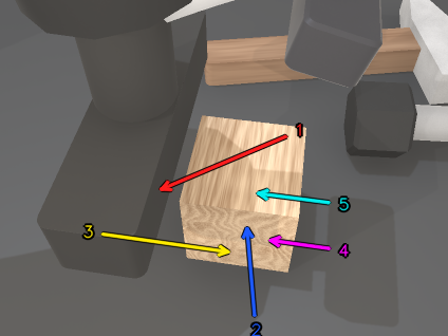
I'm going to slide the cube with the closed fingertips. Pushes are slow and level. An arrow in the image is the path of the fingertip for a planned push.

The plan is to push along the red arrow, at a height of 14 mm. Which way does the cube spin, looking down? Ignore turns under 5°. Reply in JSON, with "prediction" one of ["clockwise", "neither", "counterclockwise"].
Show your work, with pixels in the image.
The push goes from (285, 136) to (161, 189).
In the image, it goes mostly left.
The center of mass is at (245, 194). Projected to the push's height, it's at (244, 209).
The push's line passes above the center of mass.
Pushing left, above the center of mass, turns it counterclockwise.
Answer: {"prediction": "counterclockwise"}
